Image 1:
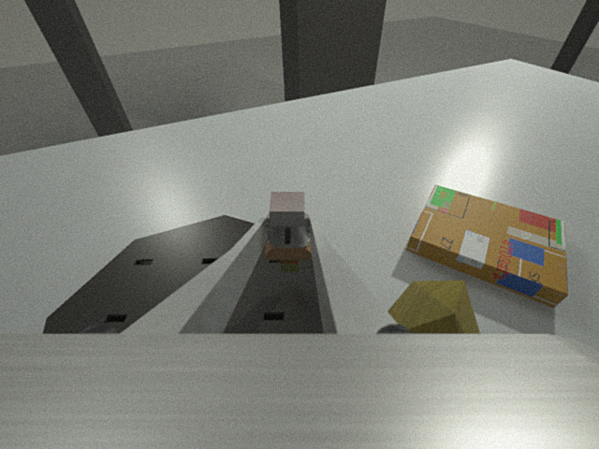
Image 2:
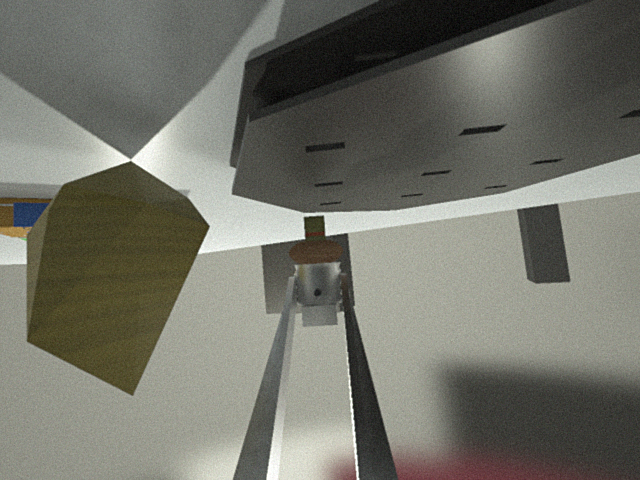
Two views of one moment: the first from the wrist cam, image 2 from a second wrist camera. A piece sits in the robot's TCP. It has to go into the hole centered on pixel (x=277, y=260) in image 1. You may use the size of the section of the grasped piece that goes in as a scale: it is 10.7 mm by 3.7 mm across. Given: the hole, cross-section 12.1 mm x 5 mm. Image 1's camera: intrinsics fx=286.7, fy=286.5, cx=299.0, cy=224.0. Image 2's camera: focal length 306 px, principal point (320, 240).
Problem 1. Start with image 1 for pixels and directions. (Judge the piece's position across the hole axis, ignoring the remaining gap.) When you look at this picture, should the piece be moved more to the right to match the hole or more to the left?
left

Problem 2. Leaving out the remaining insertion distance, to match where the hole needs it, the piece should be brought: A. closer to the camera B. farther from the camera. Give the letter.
B
